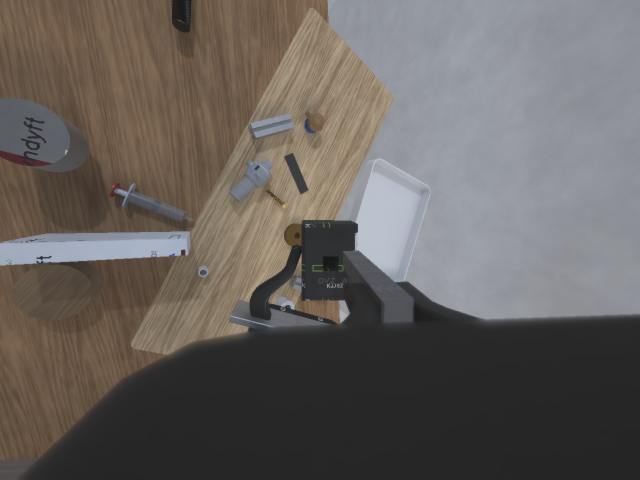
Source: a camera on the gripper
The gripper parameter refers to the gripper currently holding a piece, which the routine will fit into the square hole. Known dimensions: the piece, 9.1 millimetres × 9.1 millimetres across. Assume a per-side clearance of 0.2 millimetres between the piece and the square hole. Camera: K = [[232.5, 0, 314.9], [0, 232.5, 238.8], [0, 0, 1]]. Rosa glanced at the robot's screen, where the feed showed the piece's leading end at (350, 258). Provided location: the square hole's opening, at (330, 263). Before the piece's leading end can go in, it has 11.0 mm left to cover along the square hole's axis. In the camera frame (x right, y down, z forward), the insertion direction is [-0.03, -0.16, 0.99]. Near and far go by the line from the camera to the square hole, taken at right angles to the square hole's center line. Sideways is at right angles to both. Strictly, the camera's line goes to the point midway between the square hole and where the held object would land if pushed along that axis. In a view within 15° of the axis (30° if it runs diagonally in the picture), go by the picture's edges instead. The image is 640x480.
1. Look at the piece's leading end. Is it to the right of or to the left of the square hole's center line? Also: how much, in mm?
12 mm right
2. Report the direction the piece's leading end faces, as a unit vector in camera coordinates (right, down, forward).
[-0.04, -0.15, 0.99]
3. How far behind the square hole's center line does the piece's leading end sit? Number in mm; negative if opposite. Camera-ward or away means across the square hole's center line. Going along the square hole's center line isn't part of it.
-1
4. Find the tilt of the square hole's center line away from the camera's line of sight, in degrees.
16
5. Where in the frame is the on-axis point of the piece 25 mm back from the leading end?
(360, 270)
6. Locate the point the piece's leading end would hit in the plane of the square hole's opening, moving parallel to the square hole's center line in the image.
(347, 254)
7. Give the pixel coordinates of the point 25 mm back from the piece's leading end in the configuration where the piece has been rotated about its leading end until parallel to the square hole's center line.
(360, 271)
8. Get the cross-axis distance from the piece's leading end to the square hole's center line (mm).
12
